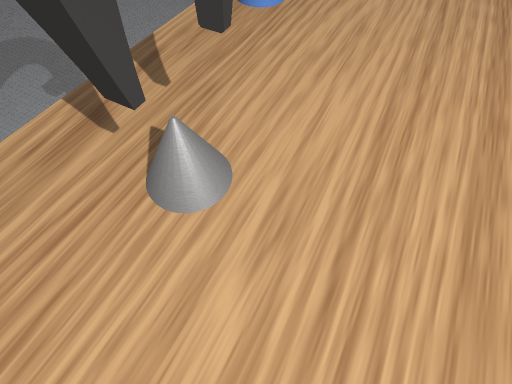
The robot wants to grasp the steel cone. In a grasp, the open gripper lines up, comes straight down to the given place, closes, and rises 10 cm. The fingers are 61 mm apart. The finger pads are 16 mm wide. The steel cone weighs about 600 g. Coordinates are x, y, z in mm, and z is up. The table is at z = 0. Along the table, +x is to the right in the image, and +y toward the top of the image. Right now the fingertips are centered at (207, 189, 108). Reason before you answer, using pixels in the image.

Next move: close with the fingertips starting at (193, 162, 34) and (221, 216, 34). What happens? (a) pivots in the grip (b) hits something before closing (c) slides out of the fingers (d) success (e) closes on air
Open fingertips: (171, 195) and (223, 133)
Their height above the table: 34 mm
Way in: clear.
The fingers overlap it by 8 mm from their tips.
They meet a corner or a slope.
That's too steep for friction to hold.
Answer: c
